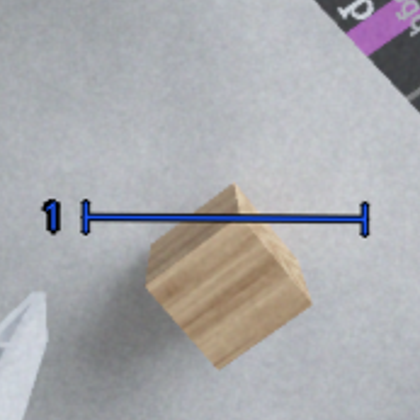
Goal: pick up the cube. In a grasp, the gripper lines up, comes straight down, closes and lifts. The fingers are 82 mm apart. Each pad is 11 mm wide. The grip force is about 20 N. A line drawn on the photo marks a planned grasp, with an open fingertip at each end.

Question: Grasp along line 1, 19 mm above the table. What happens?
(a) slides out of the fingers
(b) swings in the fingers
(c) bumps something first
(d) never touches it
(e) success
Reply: a
